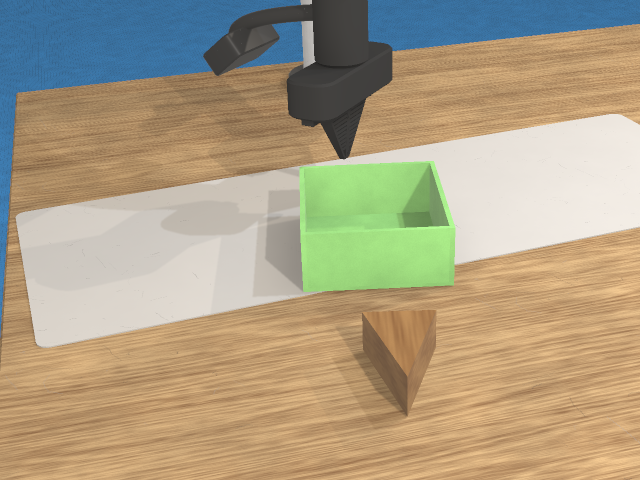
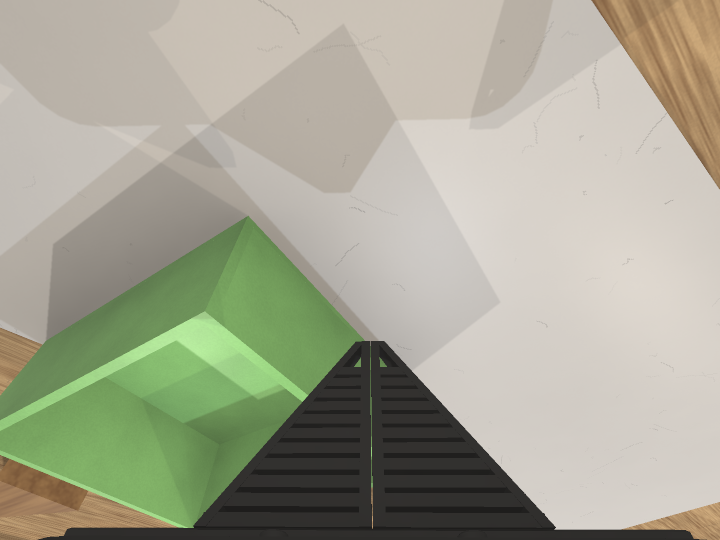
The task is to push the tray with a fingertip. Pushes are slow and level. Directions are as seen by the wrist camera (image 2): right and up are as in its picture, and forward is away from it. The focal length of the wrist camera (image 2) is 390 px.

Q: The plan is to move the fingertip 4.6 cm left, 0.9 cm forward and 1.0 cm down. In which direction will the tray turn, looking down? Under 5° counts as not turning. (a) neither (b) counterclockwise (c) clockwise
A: b

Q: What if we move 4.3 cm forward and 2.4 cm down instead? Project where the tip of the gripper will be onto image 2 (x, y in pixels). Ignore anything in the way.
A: (367, 384)

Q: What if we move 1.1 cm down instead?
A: (370, 383)

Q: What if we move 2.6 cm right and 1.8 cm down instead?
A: (454, 406)

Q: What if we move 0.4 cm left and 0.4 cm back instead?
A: (358, 349)

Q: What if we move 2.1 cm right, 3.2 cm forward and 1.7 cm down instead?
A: (421, 374)

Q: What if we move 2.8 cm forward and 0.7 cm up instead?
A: (368, 313)

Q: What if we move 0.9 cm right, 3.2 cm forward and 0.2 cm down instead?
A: (389, 335)
